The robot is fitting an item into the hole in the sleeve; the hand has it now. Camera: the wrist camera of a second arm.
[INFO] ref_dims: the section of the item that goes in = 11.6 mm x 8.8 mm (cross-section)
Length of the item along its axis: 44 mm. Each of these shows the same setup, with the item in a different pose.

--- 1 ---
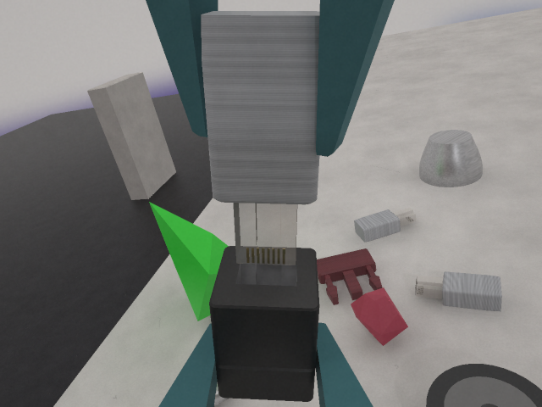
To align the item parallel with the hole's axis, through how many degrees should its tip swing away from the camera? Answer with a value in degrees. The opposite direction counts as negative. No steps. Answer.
0
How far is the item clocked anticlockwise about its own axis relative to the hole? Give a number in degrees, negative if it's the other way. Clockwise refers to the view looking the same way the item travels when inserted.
0
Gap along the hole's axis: 5 mm

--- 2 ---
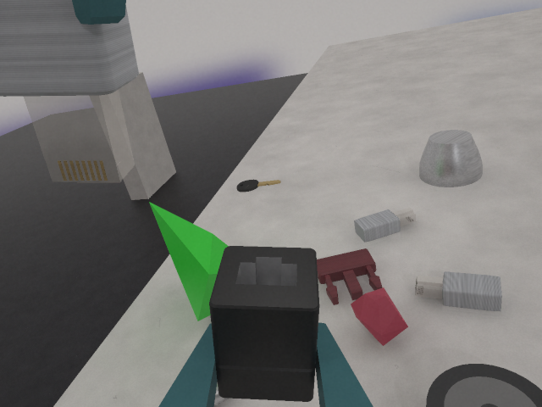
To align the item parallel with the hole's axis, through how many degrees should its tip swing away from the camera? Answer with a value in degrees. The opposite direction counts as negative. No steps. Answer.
-1
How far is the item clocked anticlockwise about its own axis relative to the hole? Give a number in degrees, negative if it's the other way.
-1
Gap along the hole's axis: 24 mm

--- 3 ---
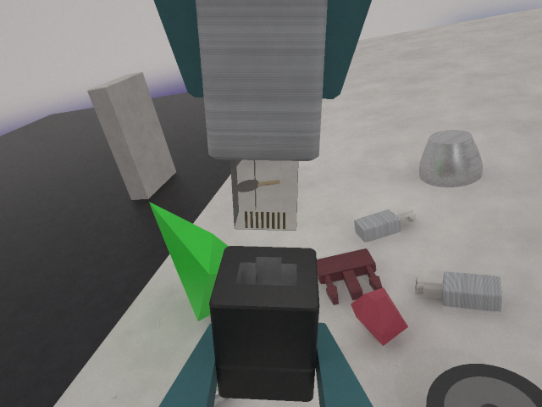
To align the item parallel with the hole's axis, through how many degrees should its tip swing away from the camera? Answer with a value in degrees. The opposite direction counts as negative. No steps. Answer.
0
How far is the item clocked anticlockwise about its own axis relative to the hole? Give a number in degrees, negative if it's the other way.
0
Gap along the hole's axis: 13 mm

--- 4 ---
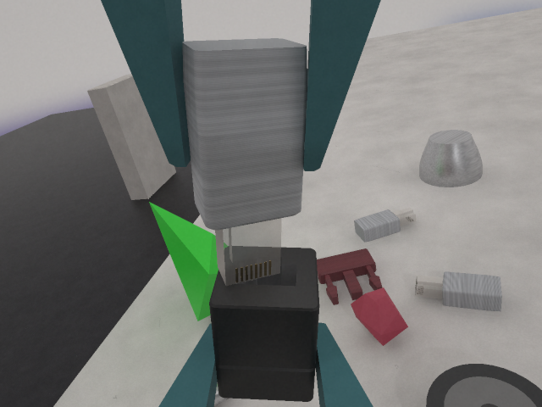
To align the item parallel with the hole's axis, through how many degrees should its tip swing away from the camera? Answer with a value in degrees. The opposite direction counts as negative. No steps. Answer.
0
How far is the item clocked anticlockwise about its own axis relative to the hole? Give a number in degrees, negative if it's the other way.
+25
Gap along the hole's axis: 0 mm

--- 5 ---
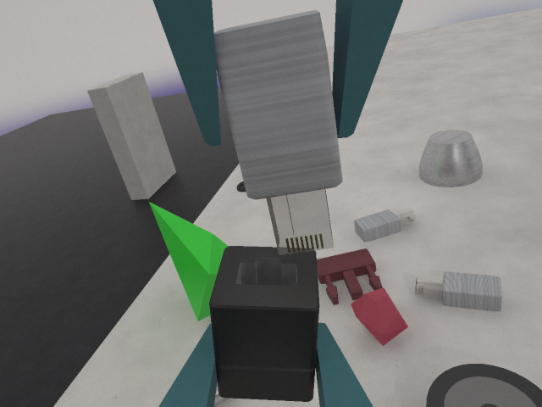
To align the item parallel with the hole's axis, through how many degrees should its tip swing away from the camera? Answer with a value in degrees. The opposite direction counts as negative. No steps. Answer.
+1
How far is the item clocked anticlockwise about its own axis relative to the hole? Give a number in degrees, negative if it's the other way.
+2
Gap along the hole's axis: 4 mm

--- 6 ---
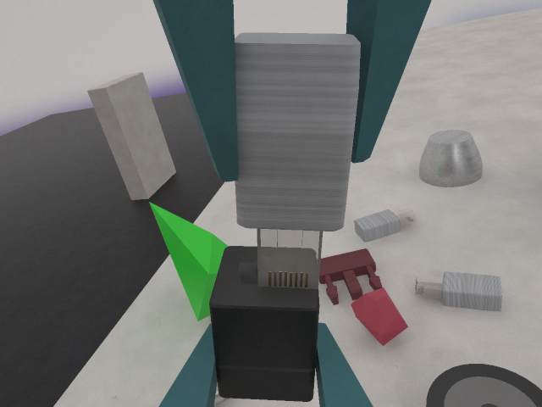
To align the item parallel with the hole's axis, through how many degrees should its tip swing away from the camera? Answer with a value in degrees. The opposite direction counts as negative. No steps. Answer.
-1
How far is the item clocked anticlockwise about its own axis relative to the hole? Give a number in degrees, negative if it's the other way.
0
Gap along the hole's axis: 2 mm

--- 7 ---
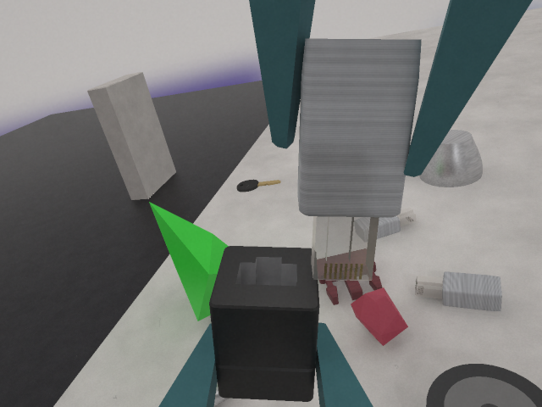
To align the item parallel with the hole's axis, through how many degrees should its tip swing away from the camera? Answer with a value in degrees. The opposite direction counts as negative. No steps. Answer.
+6
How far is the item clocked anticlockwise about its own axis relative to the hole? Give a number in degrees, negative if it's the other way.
+2
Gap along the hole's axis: 1 mm
